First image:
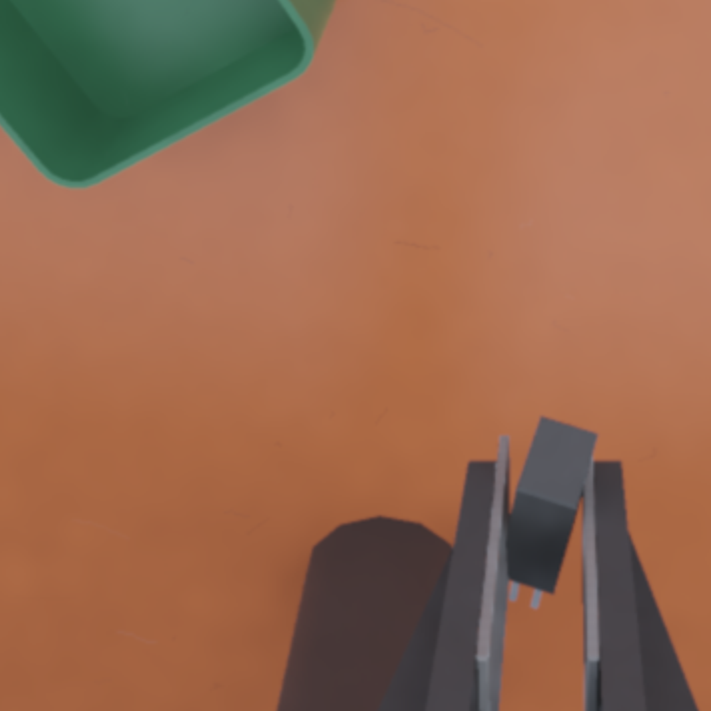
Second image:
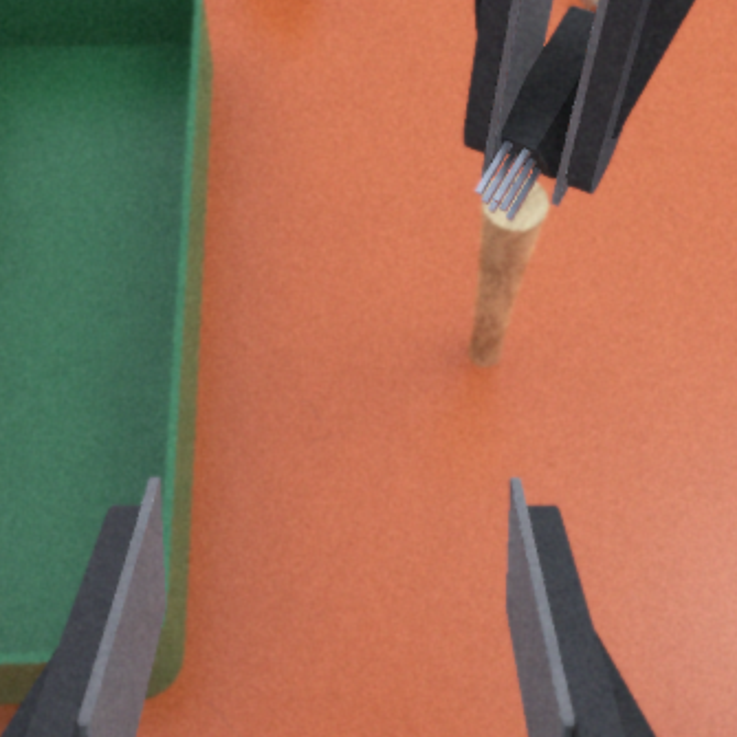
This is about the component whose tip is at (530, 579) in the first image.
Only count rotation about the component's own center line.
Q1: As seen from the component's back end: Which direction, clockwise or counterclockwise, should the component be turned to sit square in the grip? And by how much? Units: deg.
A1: 15.4° counterclockwise
